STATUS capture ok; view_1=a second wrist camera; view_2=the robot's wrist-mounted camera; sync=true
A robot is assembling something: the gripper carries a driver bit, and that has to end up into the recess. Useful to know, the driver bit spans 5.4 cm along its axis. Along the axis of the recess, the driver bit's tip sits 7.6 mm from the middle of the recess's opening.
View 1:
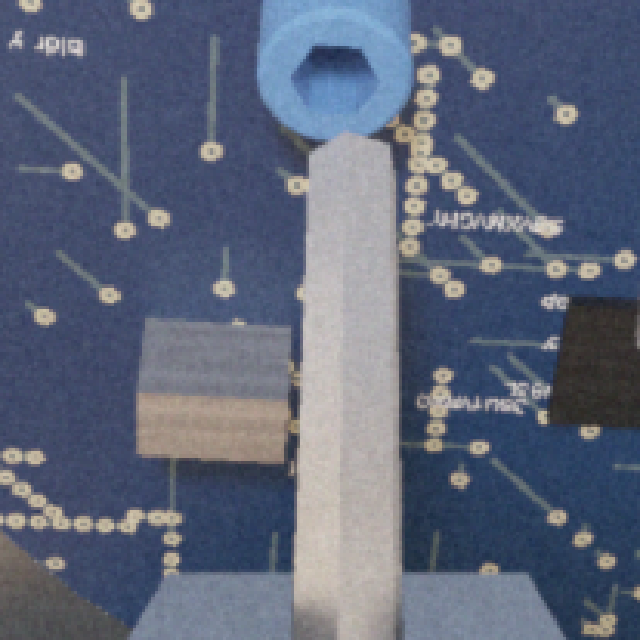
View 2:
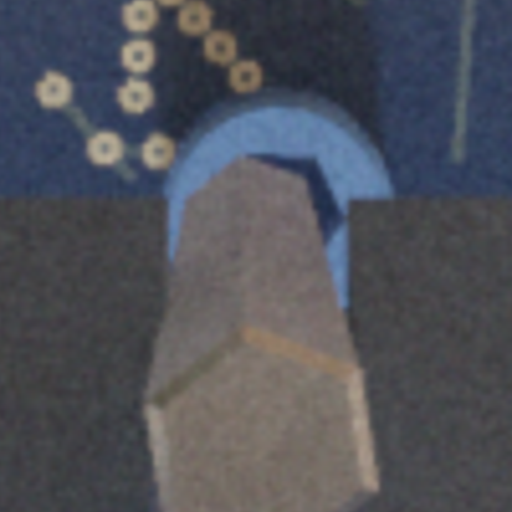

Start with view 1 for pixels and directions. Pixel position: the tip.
(352, 165)

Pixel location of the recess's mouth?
(334, 80)

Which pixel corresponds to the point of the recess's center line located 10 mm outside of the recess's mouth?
(333, 183)

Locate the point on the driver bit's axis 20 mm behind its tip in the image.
(350, 416)

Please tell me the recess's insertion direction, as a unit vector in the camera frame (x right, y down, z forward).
[0.00, -0.69, 0.72]

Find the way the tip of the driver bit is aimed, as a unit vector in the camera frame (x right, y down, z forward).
[0.00, -0.70, 0.71]

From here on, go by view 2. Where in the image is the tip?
(250, 222)

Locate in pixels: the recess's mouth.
(277, 214)

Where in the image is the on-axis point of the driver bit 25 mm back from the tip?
(254, 295)

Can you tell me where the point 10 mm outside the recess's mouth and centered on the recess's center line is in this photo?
(280, 241)

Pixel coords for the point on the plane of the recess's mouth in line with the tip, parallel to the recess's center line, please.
(250, 202)

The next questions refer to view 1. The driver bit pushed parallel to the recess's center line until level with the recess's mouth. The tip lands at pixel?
(353, 87)

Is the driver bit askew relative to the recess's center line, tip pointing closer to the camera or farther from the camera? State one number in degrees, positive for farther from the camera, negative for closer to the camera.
-1.0

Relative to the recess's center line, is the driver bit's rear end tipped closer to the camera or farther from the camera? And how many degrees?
1.0° farther

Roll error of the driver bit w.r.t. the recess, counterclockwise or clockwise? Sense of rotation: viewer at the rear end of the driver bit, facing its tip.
Clockwise

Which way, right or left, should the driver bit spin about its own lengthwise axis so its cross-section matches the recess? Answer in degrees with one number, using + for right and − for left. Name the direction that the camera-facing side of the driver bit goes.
-17.0

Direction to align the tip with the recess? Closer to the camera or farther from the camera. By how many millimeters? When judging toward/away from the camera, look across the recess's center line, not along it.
0.4 mm closer

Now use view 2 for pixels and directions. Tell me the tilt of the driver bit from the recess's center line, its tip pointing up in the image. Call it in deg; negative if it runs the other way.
-1.0

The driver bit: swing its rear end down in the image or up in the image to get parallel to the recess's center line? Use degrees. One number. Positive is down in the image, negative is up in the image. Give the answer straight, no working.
+1.0

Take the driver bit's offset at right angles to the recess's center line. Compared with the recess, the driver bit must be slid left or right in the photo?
Right

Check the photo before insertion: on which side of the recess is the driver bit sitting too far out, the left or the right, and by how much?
The left, 1.1 mm
